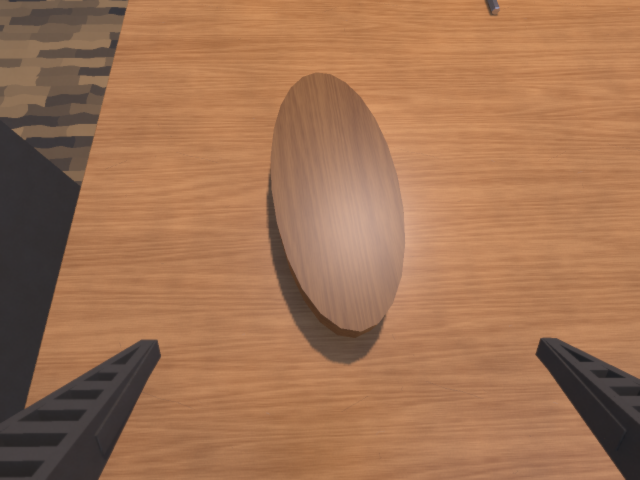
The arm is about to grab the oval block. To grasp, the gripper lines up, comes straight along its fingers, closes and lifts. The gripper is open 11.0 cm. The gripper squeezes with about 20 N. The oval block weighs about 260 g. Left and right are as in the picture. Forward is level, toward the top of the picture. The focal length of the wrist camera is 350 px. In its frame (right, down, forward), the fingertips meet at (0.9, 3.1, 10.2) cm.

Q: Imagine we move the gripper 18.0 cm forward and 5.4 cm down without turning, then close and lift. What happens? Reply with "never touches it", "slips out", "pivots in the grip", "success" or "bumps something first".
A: never touches it
